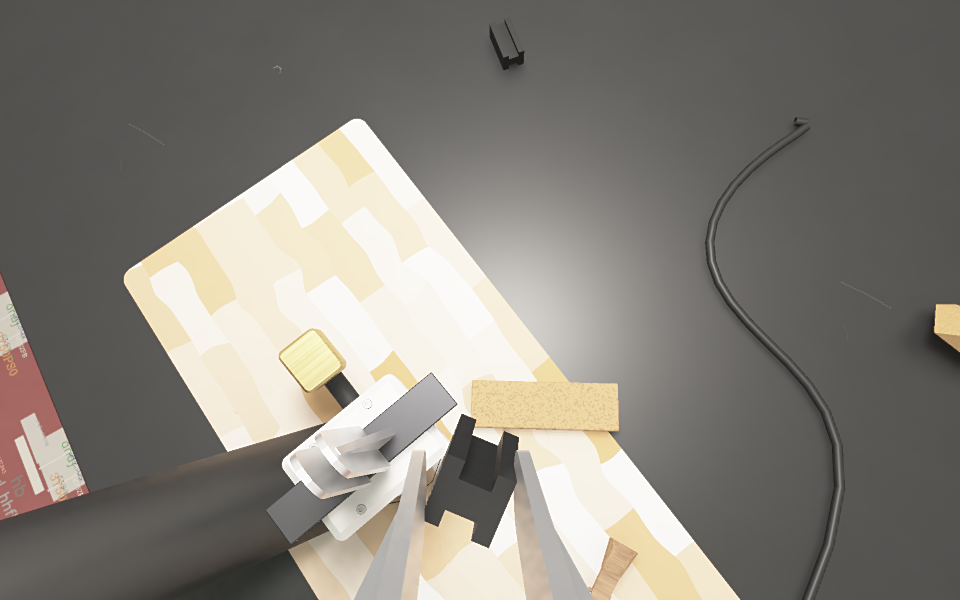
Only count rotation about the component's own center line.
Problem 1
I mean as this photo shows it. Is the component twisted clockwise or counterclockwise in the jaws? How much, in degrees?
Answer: clockwise, 21°
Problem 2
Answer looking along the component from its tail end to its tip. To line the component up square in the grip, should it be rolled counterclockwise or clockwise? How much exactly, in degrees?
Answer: counterclockwise, 21°
